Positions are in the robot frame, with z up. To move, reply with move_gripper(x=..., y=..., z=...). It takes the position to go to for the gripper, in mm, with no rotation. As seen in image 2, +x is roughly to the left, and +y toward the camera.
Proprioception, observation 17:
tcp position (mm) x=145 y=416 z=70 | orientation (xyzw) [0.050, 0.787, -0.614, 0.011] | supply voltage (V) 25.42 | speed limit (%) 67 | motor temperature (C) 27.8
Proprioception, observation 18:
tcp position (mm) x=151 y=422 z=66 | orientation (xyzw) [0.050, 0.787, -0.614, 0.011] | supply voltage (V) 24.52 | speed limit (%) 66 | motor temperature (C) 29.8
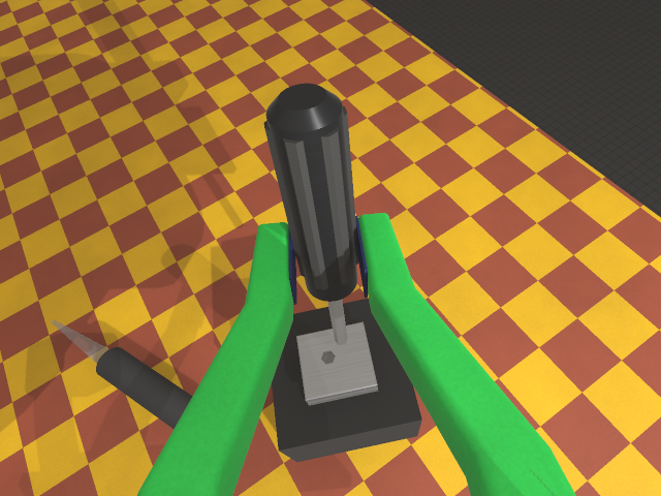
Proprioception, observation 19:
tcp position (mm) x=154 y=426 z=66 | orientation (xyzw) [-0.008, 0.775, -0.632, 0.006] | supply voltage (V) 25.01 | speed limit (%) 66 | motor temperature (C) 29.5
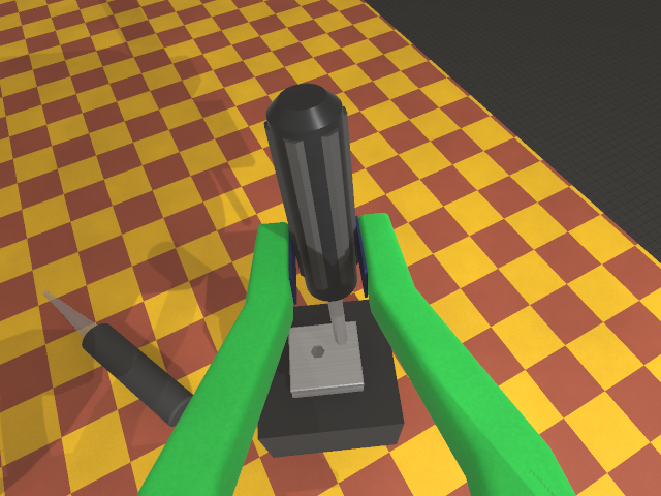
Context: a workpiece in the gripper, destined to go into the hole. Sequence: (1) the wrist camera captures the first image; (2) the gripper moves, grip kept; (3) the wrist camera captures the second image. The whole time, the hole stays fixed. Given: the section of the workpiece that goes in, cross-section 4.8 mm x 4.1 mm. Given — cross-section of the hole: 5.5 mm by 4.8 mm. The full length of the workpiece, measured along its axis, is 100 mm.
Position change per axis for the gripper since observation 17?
x=9 y=10 z=-4
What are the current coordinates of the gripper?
x=154 y=426 z=66
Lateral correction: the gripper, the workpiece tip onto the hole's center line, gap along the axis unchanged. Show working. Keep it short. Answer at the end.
Now at x=154 y=426 z=66
Move by x=9 y=0 z=0
x: 154 + 9 = 163
y: 426 + 0 = 426
z: 66 + 0 = 66
Answer: move_gripper(x=163, y=426, z=66)
